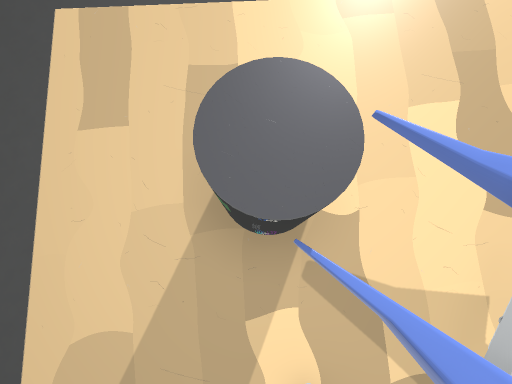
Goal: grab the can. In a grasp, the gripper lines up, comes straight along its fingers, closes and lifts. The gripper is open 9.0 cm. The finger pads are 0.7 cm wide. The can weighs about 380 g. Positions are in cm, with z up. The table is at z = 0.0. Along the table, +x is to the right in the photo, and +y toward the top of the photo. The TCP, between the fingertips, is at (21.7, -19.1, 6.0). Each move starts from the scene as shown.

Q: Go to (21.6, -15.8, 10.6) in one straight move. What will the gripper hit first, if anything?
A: The can

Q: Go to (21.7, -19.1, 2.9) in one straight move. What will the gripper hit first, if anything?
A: Nothing

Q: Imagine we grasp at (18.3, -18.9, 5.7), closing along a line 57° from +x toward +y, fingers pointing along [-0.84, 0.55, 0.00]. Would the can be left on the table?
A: No

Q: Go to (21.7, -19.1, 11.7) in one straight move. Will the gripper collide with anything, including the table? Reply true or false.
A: false
